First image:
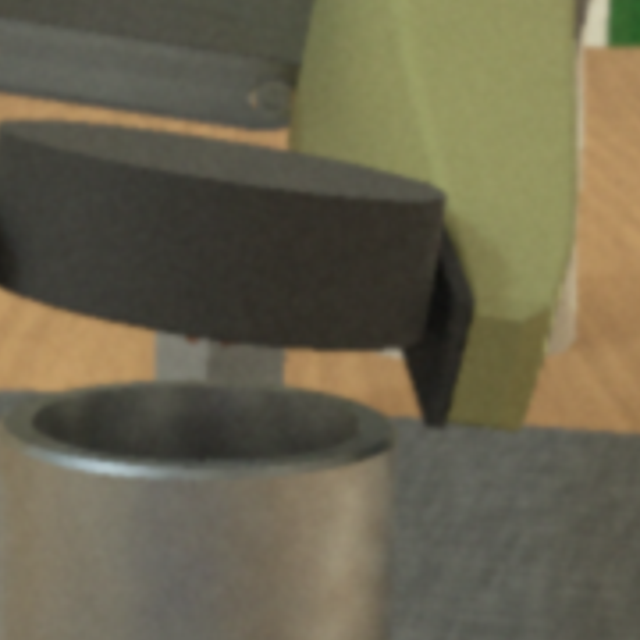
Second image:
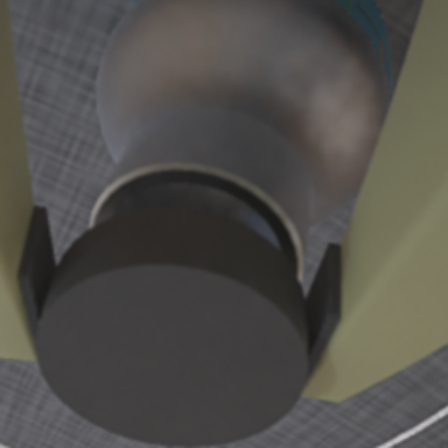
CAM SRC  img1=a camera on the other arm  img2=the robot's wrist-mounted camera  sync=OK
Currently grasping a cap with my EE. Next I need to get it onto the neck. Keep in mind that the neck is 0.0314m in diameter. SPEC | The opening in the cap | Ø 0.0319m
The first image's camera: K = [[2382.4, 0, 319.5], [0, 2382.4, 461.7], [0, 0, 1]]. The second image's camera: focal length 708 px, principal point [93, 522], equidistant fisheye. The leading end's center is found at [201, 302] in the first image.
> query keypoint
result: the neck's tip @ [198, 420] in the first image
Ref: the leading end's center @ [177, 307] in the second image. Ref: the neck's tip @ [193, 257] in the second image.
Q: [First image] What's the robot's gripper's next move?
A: Tilt the cap's tail end 8° to the left, pivoting on its leading end. Move the cap 1.2 mm away from the viewer. Then guide it straight on.
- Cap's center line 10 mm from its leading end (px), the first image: [220, 172]
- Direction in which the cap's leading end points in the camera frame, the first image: [-0.16, 0.97, 0.21]
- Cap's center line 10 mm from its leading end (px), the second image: [171, 362]
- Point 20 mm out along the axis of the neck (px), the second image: [160, 357]
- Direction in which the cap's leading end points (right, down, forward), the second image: [0.16, -0.87, 0.46]
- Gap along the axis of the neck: 9.6 mm
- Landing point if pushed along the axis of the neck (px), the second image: [192, 263]
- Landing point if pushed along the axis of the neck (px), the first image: [199, 424]
